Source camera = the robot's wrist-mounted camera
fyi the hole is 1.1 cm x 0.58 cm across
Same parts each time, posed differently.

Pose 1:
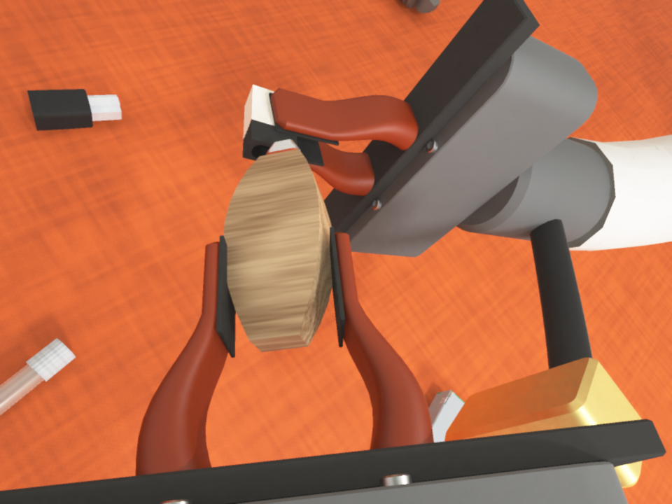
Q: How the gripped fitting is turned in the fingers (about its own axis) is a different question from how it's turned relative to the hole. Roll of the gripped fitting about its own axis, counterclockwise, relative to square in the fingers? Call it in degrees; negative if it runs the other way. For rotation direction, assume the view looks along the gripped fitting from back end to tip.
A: 13
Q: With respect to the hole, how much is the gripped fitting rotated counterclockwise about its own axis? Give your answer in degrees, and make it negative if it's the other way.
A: 38
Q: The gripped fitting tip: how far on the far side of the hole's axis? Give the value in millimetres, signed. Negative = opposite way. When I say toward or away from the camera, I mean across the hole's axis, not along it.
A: -10.0
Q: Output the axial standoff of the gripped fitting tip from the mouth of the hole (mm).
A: 5.7

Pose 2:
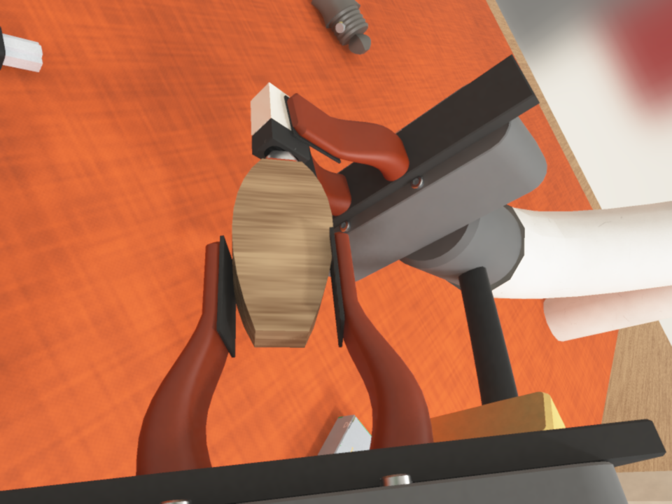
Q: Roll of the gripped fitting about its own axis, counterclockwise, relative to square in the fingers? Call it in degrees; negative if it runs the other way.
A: -10
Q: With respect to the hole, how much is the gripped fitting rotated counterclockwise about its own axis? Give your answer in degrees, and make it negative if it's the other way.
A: 36
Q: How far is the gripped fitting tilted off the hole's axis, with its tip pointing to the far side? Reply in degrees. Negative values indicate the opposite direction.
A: 5
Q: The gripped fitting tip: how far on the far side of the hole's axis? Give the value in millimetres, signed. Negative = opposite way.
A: -2.2
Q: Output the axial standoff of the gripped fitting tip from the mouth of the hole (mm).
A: 1.0

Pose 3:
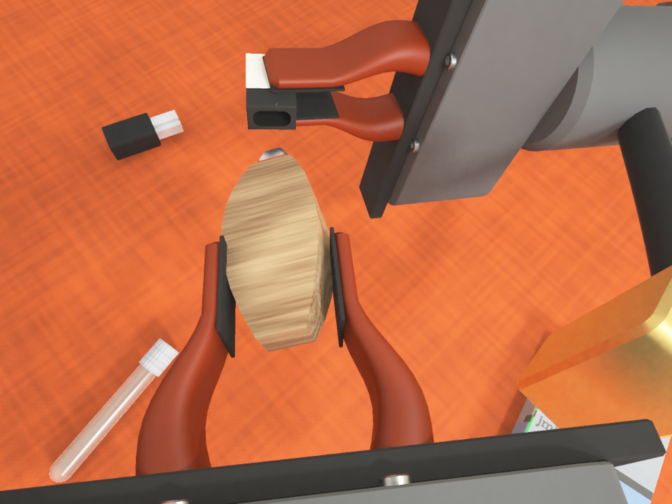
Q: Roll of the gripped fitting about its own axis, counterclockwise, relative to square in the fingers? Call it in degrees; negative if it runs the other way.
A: 14
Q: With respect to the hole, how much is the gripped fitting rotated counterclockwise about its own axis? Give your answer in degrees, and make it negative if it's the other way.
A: 19
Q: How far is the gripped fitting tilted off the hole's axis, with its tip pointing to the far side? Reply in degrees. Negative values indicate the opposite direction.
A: 6
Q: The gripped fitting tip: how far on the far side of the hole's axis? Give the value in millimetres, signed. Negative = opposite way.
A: 2.2
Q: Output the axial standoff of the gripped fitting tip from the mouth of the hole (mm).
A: 11.3

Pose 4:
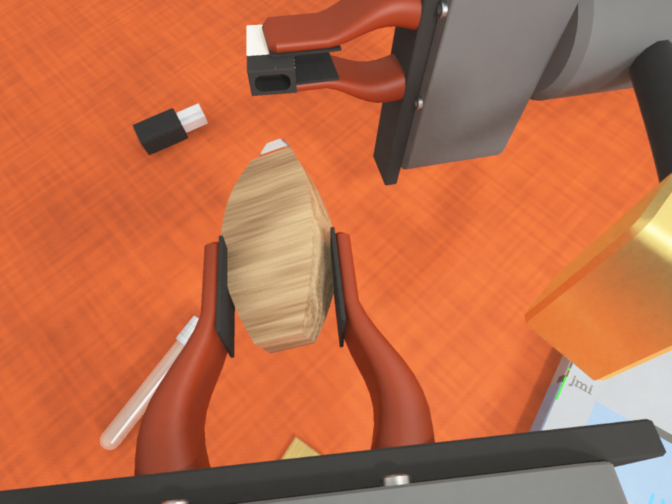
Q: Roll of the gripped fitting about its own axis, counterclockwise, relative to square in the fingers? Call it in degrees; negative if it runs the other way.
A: 21
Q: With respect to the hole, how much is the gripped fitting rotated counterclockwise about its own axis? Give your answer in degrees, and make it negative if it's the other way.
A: 20
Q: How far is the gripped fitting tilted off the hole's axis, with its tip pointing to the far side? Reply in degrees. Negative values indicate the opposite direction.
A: 0
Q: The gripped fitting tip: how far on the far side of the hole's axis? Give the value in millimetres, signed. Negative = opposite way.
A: 0.6
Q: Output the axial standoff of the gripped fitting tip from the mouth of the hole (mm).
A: 25.4

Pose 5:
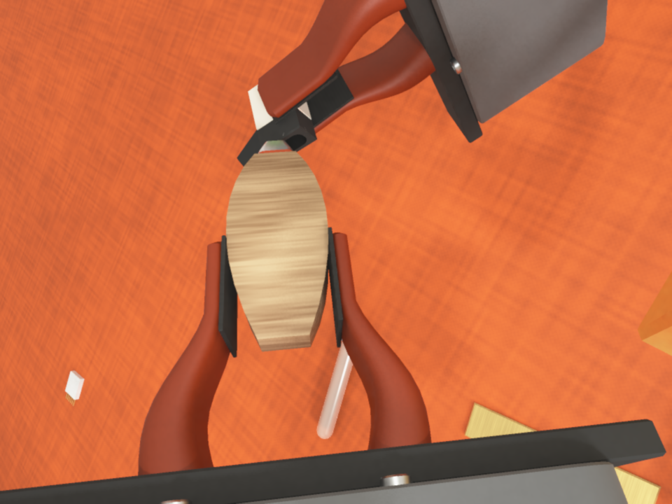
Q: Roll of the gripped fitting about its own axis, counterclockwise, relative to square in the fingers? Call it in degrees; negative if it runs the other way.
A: 0
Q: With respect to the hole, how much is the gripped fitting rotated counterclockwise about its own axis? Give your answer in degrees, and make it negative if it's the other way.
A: -34
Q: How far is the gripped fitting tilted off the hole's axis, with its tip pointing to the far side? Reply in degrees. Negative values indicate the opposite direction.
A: 8
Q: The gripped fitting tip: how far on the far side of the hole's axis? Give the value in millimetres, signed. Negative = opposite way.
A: -7.0
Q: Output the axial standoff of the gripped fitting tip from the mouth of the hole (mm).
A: 3.8

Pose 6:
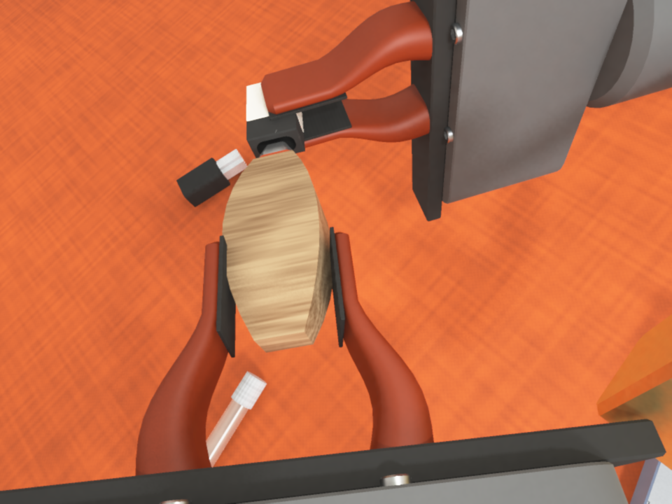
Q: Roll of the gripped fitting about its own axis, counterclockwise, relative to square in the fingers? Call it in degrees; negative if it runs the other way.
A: 13
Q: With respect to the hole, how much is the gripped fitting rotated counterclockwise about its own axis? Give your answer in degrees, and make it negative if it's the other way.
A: 0
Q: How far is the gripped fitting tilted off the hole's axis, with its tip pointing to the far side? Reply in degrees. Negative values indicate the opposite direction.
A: 0
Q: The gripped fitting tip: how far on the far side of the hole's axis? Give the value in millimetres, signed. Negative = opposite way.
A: -0.1
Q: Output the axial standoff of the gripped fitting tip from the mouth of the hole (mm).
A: 0.2

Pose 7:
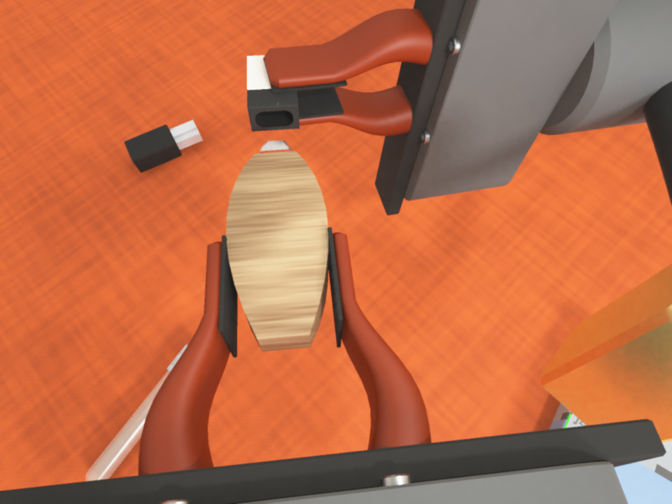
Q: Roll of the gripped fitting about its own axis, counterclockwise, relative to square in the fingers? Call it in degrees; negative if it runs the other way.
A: 0
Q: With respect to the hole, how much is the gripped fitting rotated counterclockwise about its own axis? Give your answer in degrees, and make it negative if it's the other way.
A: 0
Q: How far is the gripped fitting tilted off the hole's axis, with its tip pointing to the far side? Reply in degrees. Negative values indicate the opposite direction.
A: 0
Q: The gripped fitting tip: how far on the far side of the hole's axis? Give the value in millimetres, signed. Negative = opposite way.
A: 0.0
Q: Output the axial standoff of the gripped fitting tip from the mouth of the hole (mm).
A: 10.1

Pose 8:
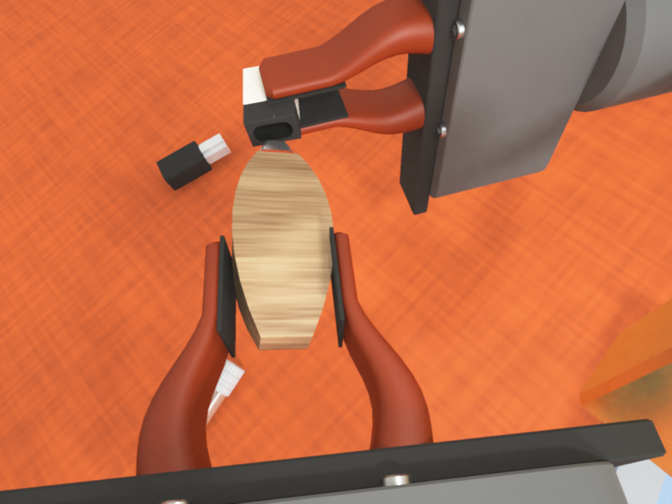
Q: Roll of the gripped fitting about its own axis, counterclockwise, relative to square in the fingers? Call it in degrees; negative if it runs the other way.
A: -11
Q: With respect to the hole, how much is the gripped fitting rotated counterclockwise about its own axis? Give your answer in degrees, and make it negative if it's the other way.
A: -19
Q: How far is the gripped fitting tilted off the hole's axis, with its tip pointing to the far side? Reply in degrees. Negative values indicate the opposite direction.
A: 0
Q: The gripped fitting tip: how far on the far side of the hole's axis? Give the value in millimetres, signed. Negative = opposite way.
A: 1.9
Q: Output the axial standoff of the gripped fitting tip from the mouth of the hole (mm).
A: 2.9
